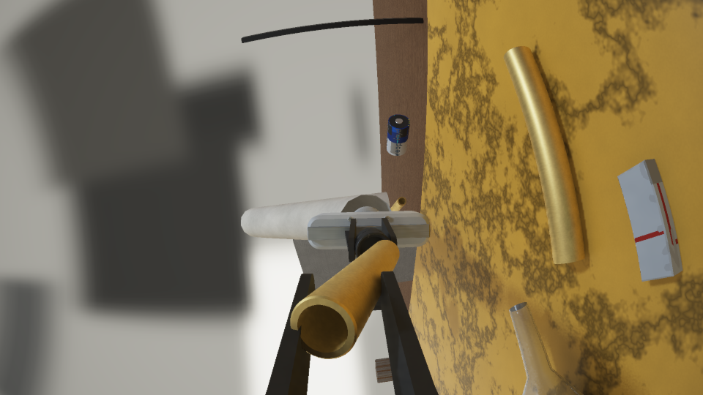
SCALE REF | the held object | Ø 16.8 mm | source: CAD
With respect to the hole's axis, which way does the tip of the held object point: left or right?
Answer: Right
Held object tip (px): (385, 254)
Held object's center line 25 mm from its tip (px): (378, 262)

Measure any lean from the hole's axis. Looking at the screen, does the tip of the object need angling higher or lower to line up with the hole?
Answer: Higher

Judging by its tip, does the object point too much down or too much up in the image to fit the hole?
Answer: down
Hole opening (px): (374, 251)
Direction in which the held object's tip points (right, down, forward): [0.24, 0.01, 0.97]
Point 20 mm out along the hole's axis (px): (378, 258)
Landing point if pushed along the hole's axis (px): (383, 251)

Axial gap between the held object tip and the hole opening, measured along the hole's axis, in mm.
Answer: Unclear when looking along the axis: about 2 to 21 mm. A side view would settle it.
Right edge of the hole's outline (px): (389, 251)
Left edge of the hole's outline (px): (360, 251)
